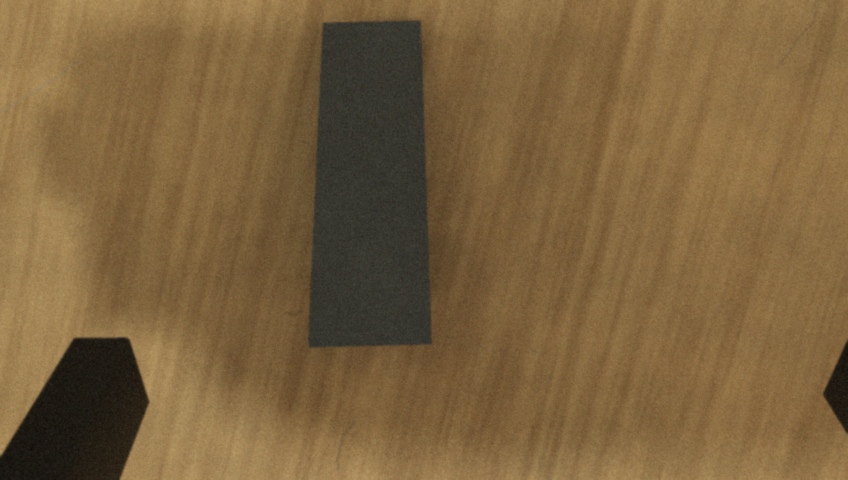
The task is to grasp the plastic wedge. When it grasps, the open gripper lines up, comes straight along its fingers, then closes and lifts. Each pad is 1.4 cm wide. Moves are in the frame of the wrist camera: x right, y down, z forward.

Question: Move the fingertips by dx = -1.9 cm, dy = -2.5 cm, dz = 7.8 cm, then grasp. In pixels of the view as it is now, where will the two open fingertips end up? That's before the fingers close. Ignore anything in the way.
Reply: [184, 215] and [585, 212]

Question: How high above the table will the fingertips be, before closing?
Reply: 1.7 cm

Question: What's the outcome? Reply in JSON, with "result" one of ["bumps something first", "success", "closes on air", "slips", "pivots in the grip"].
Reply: {"result": "success"}

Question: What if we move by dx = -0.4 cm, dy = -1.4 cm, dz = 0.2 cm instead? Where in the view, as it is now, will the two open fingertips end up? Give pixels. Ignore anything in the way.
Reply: [115, 276] and [801, 270]

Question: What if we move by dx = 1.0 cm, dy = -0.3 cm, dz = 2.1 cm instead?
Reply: [248, 329] and [826, 323]
